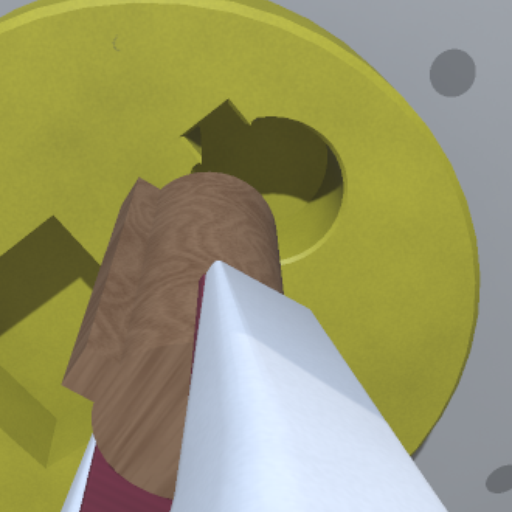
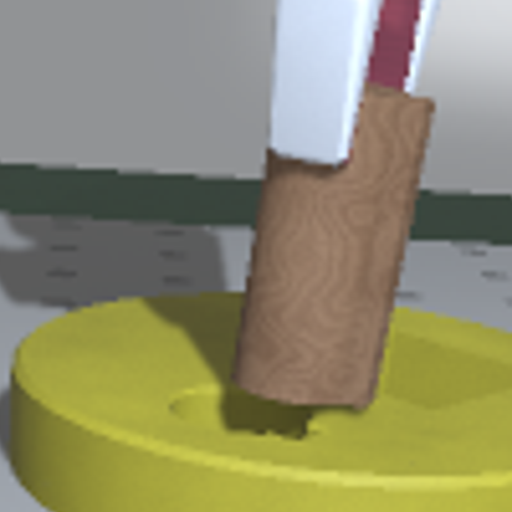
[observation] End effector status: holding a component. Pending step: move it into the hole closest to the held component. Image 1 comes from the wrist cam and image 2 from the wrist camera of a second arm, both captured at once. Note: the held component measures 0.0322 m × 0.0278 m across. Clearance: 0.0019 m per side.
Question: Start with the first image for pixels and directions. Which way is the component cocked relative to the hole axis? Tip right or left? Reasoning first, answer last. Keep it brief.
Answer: Tip at (208,235)
10 mm back along its center line: (206,257)
If it were straight, that would be at (209,256)
The difference has a component of 2.9 px left
At about 5.21 px/mm, that's 2.9 / 5.21 = 0.6 mm
Its tail end leans asin(0.6 / 10) = 3° that way, so its tip points right
Answer: Right
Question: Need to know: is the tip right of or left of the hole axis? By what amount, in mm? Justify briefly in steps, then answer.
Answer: Tip at (208,235), hole at (268,194)
Gap along the axis ≈ 3.5 mm
Pushed straight in, it lands at (207,228)
Its miss has a component of 64.8 px left
Scale that way ≈ 4.86 px/mm
Offset = 64.8 / 4.86 = 13.3 mm
Answer: Left, 13.3 mm
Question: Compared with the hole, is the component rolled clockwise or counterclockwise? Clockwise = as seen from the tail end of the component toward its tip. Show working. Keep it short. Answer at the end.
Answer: Across its tip, its midline runs from (139,196) to (274,272)
Matched to the hole, that would run from (157,177) to (256,290)
So it's rolled about 20° counterclockwise
Answer: Counterclockwise
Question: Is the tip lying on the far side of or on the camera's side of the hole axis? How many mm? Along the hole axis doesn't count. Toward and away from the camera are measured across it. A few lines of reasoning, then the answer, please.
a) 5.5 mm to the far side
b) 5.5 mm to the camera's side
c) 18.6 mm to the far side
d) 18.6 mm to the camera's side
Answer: The first image: tip at (208,235), hole at (268,194)
The second image: tip at (292,385), hole at (241,409)
Let g be the gap along the axis, d the offset away from the first image's camera, and s the offset to the right in the first image
s ≈ -13.3 mm
In the first image it looks 5.1 mm out along the axis: 0.38 g + 0.92 d + 0.1 s = 5.1
In the second image it looks 6.2 mm out along the axis: 0.95 g + 0.28 d - 0.1 s = 6.2
Solving: g = 3.5 mm, d = 5.5 mm
Answer: a
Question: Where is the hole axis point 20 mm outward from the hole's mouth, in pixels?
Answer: (278,234)
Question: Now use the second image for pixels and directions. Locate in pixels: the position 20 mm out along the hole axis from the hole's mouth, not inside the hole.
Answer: (251,318)
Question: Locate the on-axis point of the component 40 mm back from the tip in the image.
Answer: (325,202)
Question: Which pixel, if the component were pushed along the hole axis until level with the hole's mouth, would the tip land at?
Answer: (290,400)
